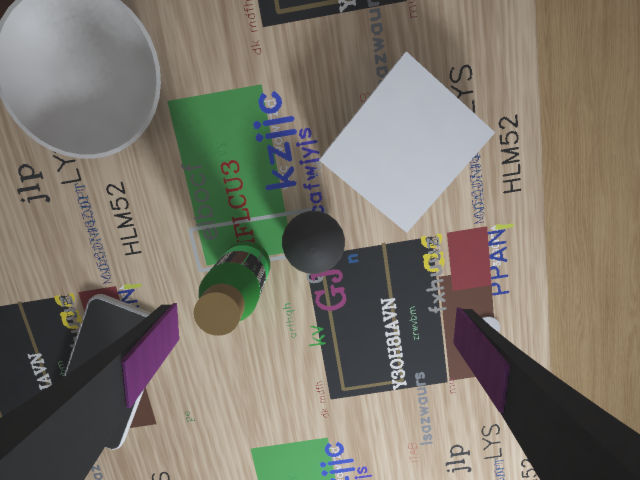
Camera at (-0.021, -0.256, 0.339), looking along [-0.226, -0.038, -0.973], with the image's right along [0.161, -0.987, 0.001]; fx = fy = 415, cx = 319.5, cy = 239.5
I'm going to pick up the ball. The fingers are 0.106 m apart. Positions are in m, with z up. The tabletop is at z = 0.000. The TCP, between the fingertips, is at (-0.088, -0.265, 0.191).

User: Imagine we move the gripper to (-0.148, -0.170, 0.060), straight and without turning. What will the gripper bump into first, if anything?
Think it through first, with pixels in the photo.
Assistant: Path of the gripper's tip: (316, 323) to (172, 301)
Height above the table: 0.191 m to 0.060 m
After 0.157 m, a finger hits the bottle at (257, 294).
Answer: The bottle

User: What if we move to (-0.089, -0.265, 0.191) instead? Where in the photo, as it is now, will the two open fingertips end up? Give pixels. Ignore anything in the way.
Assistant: (178, 324) and (453, 328)

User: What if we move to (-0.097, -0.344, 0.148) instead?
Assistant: (364, 325) and (577, 328)

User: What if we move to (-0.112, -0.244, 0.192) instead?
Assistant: (117, 369) and (386, 373)

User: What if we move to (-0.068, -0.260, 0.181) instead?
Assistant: (177, 263) and (445, 267)

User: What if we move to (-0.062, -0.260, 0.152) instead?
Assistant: (199, 231) and (428, 235)

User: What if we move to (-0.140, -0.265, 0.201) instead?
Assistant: (158, 454) and (431, 458)

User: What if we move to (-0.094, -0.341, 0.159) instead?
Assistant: (362, 328) and (587, 331)
